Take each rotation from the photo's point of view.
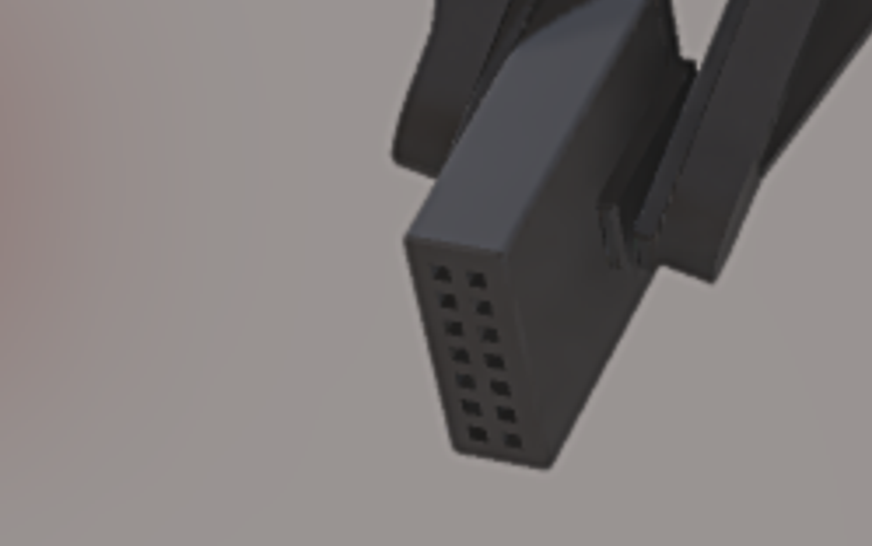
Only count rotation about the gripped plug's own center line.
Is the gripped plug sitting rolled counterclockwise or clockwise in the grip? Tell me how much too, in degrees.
18 degrees counterclockwise
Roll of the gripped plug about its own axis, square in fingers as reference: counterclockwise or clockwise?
Counterclockwise
